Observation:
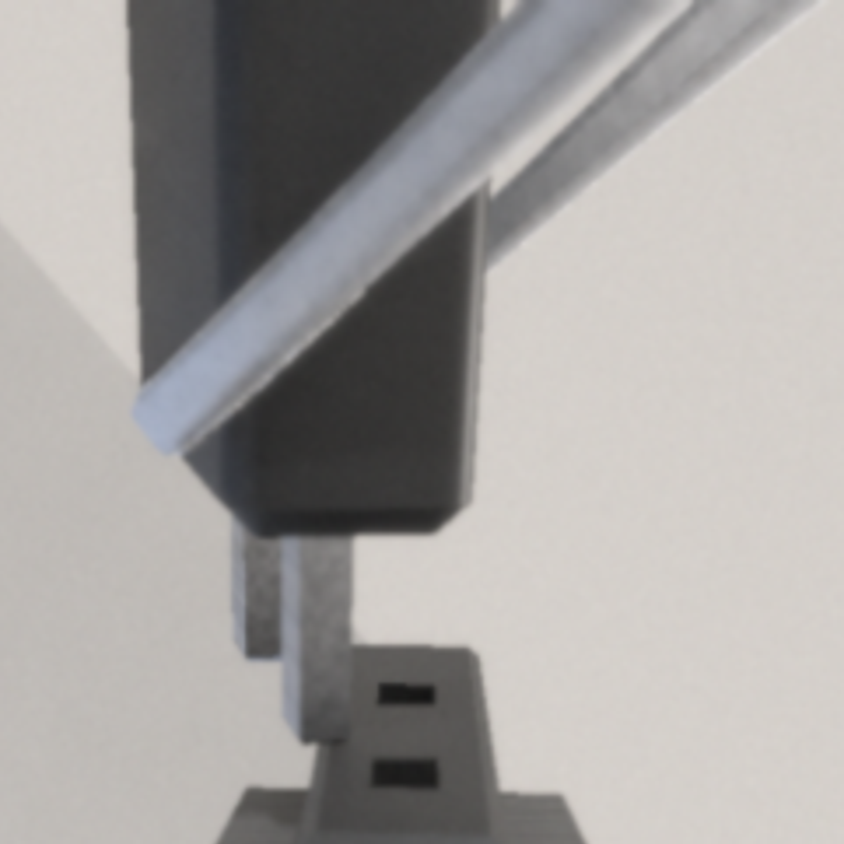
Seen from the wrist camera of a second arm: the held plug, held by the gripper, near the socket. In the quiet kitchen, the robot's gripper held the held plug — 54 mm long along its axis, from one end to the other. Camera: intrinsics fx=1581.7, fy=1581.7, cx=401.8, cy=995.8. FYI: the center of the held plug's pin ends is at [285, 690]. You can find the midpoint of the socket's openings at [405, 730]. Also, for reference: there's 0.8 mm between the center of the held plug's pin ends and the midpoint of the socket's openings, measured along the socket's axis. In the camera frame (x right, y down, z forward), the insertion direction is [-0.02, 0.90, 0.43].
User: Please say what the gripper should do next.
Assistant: Tilt the held plug's tail end 3 degrees away from the viewer, pivoting on its leading end. Turn it 16 degrees clockwise, as seen from its tail end. Shift the held plug 9.8 mm to the right and 8.8 mm toward the viewer. Then push it straight in.
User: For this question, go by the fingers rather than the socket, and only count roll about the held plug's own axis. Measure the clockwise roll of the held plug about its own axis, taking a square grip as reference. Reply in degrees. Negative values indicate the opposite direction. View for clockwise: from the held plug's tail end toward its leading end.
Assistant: -27
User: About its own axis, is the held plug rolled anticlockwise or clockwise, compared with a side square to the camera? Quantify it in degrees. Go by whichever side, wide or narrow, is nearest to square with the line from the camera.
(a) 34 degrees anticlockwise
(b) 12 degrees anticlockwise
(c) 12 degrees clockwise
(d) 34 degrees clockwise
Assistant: b
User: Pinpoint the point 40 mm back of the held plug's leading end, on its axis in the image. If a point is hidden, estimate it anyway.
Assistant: [287, 151]
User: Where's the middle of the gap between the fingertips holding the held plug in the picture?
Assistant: [259, 399]
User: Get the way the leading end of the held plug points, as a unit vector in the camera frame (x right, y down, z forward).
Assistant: [-0.04, 0.88, 0.47]
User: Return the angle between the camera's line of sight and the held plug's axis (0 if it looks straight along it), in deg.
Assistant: 72 degrees
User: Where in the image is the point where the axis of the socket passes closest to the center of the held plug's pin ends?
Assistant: [406, 720]
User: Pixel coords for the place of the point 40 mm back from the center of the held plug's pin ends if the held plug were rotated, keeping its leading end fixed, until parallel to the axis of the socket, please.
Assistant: [278, 151]
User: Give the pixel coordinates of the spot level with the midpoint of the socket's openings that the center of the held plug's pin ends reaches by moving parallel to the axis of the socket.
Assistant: [286, 700]
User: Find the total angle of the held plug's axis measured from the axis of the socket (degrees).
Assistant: 3 degrees
